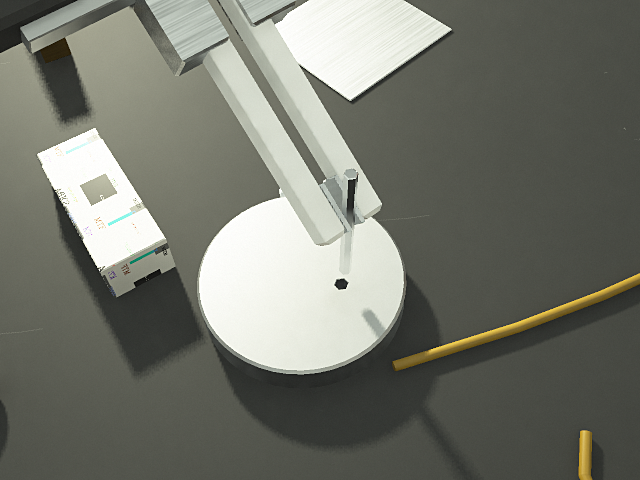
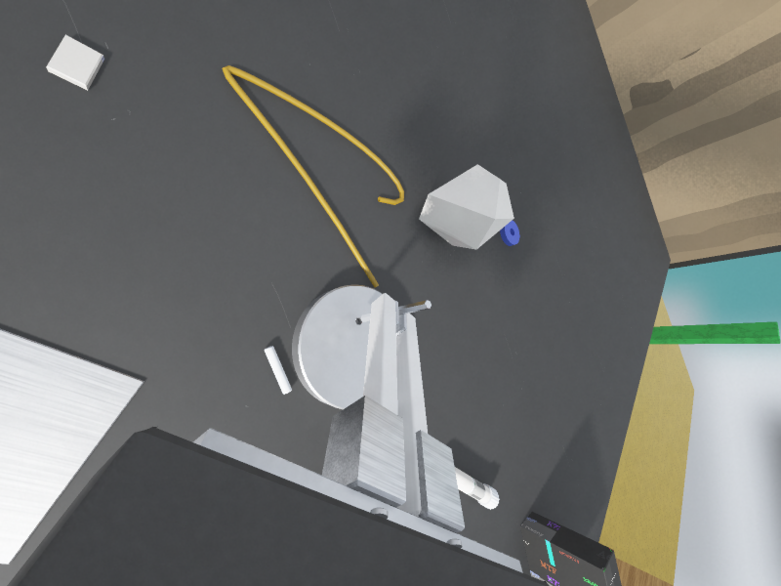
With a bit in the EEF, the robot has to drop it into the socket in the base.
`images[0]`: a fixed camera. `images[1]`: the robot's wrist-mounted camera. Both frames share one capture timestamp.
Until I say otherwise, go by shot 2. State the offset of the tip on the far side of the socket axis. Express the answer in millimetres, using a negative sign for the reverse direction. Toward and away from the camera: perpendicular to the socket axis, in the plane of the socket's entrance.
-1.4

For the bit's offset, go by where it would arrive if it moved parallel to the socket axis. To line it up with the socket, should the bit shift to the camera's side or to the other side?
the other side

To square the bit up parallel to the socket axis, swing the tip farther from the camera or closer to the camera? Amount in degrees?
2 deg farther

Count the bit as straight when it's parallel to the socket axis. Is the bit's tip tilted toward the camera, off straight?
Yes.

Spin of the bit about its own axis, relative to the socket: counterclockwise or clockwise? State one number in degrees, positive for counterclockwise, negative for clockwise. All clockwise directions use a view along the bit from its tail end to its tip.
0

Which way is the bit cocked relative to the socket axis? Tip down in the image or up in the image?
Down
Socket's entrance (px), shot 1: [341, 283]
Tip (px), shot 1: [345, 270]
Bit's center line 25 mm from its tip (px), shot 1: [347, 239]
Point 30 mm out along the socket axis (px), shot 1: [341, 245]
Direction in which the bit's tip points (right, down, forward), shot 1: [0.02, 0.53, 0.85]
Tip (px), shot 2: [363, 318]
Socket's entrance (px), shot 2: [359, 321]
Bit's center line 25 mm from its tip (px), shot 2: [383, 314]
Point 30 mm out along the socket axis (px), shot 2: [380, 318]
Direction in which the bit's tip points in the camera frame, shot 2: [-0.61, 0.16, 0.78]
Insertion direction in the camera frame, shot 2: [-0.58, 0.12, 0.80]
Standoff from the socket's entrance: 9.5 mm
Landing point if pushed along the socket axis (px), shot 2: [357, 319]
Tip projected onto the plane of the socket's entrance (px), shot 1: [345, 281]

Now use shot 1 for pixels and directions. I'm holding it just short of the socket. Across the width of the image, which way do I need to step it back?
To the left.

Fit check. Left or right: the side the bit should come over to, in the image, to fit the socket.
Left

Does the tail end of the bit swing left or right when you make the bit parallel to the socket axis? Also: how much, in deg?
2 deg left
